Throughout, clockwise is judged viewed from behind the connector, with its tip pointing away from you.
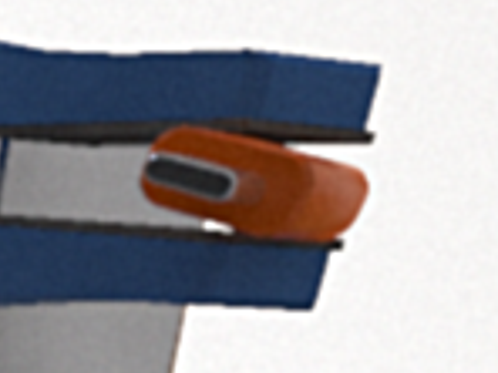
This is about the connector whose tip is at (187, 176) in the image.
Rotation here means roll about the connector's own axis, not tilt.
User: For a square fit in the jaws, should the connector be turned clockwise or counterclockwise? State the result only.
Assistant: Clockwise
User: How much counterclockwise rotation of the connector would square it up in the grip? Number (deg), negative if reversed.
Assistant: -12
